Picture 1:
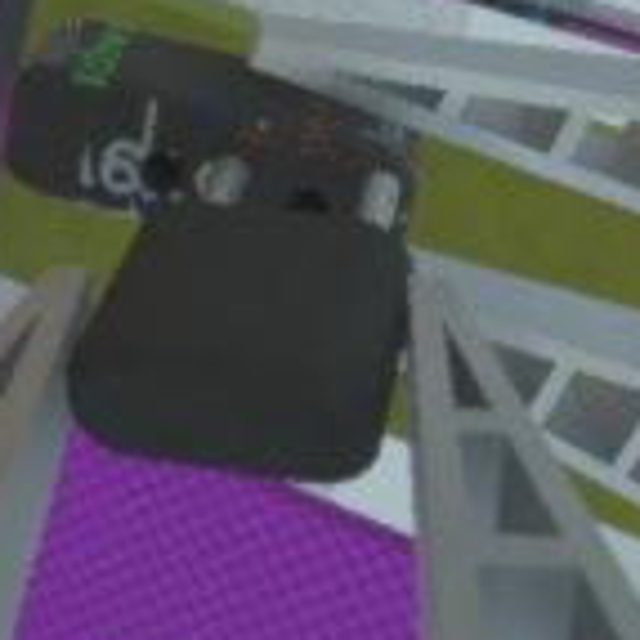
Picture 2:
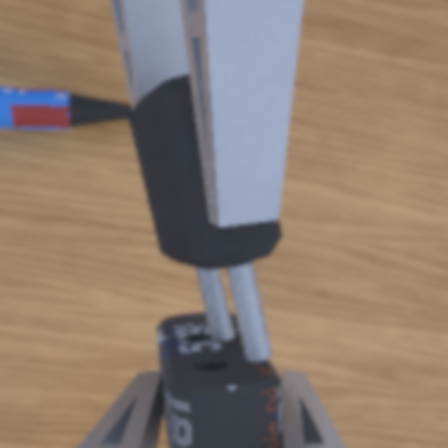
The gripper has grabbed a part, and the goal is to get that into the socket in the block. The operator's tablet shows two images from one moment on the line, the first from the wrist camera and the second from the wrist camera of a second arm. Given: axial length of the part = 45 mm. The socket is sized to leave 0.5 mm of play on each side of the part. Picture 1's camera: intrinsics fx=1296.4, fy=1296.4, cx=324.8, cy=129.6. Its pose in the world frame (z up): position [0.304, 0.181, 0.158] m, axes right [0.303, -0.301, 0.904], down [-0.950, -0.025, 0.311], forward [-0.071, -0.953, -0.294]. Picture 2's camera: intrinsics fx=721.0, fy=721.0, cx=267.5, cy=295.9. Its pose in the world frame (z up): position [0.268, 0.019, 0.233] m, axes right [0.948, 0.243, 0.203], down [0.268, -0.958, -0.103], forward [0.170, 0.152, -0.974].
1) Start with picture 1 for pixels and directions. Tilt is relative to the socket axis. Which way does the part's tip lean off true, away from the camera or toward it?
Toward
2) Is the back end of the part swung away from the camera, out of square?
Yes
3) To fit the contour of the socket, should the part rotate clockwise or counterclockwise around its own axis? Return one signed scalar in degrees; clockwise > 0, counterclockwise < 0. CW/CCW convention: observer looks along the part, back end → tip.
11
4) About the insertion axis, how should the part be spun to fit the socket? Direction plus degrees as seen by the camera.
CW 11°
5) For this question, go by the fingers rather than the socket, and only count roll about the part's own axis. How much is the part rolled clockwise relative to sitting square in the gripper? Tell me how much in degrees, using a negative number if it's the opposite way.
-1
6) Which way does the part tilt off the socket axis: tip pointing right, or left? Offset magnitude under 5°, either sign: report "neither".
neither
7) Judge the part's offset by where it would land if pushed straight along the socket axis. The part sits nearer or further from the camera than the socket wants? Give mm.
Nearer, 6.2 mm.
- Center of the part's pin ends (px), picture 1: (306, 176)
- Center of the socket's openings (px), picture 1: (233, 191)
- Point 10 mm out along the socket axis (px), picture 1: (219, 227)
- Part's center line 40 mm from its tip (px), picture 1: (226, 396)
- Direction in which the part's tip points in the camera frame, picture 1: [0.19, -0.51, 0.84]
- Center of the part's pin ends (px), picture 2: (240, 349)
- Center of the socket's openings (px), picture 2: (204, 350)
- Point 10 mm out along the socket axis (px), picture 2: (200, 296)
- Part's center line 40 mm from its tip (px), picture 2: (188, 115)
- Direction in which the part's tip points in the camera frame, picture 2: [0.20, 0.96, 0.18]
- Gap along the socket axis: 2.1 mm
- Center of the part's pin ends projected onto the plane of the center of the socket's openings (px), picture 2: (241, 360)
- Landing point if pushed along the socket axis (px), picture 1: (308, 169)
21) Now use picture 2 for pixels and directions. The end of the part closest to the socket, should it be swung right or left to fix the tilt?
It should be swung left.
